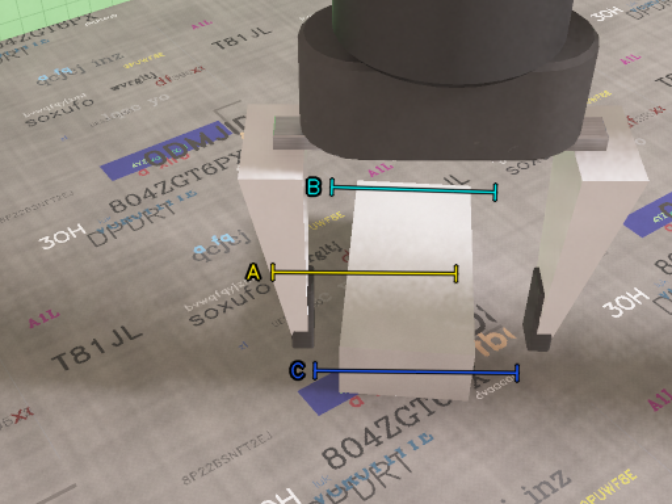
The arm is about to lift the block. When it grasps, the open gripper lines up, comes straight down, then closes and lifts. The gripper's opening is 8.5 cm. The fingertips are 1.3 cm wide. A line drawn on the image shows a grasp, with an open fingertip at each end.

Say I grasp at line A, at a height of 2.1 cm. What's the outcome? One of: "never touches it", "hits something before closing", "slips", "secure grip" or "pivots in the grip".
hits something before closing
